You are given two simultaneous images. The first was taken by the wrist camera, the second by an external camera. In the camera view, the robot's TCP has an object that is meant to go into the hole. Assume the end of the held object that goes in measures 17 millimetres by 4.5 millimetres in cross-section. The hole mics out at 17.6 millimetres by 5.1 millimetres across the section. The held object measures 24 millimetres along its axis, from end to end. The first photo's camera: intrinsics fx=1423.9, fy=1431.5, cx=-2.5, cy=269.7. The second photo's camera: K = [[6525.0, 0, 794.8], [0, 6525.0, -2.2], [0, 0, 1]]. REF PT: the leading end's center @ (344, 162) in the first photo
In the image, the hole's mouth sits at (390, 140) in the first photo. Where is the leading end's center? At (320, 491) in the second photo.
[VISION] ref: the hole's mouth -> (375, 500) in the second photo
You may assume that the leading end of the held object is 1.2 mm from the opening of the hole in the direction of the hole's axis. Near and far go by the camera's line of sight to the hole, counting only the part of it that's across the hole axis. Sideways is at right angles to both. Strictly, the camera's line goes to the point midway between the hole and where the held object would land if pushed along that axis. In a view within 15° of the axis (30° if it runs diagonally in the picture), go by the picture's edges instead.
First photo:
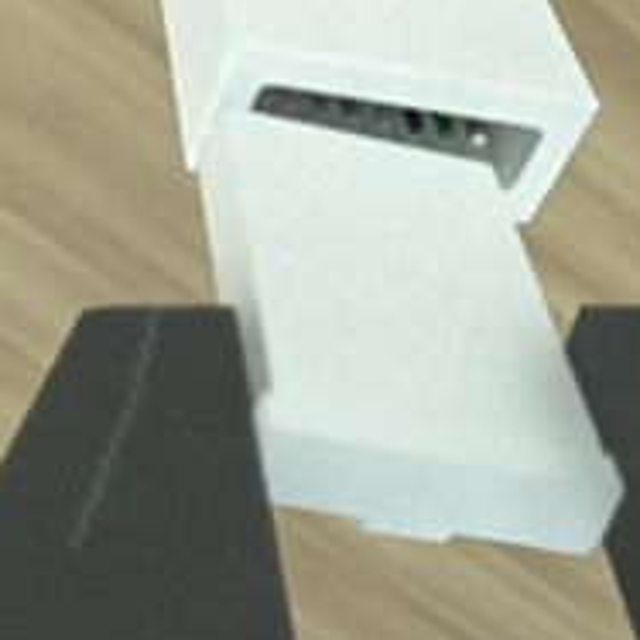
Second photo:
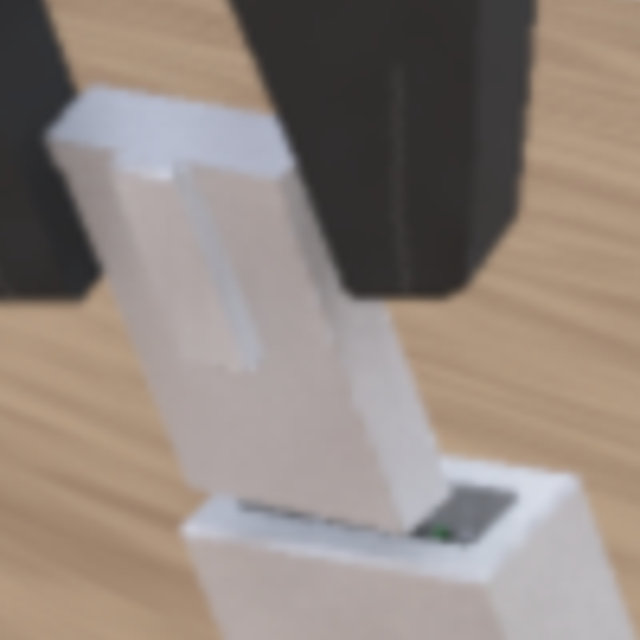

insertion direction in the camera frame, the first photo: [0.00, -0.69, 0.72]
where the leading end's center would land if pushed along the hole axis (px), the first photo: (340, 150)
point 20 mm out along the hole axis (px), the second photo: (263, 202)
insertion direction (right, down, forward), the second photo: [0.27, 0.84, 0.47]
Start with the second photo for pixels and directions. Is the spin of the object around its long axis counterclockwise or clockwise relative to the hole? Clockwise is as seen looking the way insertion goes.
clockwise
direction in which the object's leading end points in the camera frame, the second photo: [0.27, 0.84, 0.47]
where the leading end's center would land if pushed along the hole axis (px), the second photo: (327, 508)
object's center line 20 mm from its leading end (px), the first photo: (416, 426)
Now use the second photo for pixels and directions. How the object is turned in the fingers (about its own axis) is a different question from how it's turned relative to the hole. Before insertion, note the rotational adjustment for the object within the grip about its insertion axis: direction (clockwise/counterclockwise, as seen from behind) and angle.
Counterclockwise, 14.8°
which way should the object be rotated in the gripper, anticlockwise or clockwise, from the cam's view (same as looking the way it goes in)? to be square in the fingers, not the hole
anticlockwise
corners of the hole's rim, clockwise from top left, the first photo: (260, 81), (548, 129), (510, 194), (233, 150)
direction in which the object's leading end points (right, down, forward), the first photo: [0.00, -0.69, 0.72]
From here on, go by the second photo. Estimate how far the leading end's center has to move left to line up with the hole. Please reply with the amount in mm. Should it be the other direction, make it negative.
-2.7
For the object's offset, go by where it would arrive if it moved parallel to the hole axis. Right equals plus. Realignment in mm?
2.7 mm
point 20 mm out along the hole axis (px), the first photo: (471, 397)
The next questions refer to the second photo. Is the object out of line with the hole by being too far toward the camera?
No
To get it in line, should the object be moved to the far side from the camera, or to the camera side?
To the camera side, 1.0 mm.
